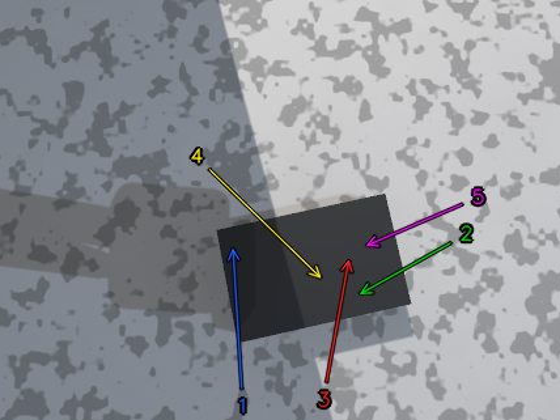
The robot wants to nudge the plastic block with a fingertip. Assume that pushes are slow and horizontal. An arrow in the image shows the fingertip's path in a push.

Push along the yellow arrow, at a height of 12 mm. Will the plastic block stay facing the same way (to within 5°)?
No
